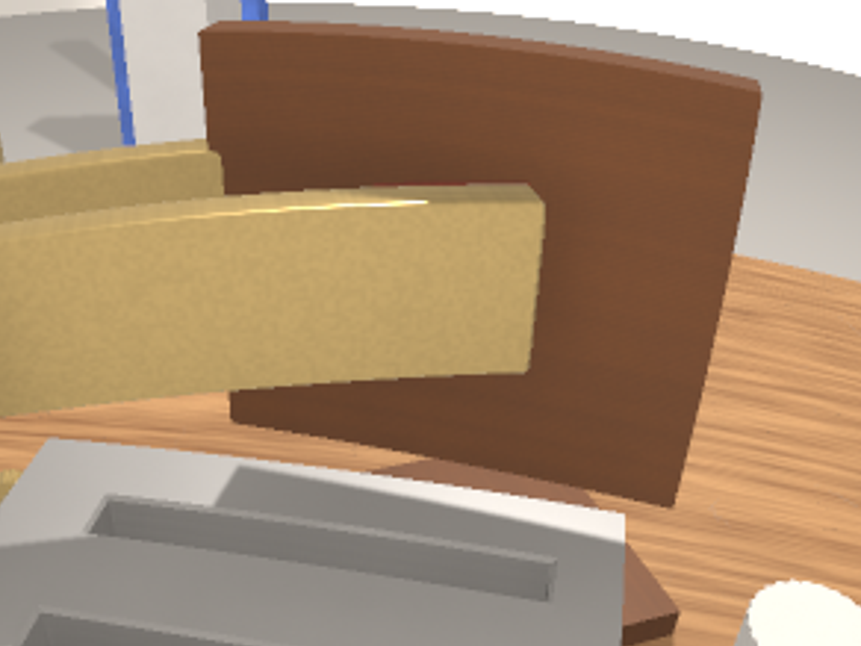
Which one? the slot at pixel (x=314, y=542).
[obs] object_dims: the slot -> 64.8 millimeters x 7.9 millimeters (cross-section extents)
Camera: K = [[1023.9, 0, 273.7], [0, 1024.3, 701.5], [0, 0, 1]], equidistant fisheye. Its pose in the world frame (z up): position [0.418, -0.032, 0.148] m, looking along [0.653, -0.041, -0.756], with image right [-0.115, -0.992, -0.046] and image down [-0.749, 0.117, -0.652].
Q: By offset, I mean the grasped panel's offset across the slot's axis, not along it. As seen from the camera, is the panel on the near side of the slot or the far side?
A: far
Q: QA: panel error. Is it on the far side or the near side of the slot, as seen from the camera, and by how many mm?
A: Far side, 12 mm
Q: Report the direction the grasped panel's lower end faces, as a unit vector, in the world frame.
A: [0.00, 0.00, -1.00]
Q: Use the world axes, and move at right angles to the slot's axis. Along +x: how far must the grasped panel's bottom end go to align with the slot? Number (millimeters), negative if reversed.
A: -8
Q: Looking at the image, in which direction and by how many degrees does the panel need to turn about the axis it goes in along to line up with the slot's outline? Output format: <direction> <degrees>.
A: counterclockwise 5
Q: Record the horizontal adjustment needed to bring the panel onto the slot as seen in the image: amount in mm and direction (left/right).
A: 19 mm left
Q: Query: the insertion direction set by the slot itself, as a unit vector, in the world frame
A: [0.00, 0.00, -1.00]
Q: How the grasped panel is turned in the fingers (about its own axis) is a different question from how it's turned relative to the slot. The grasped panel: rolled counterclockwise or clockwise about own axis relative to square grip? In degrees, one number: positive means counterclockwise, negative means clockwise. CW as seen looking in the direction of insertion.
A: -25
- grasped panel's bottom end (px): [451, 448]
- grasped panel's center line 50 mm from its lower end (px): [472, 101]
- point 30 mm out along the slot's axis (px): [309, 351]
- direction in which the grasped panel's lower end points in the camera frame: [0.05, 0.65, 0.76]
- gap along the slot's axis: 8 mm
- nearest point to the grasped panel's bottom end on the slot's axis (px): [313, 495]
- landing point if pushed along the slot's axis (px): [447, 493]
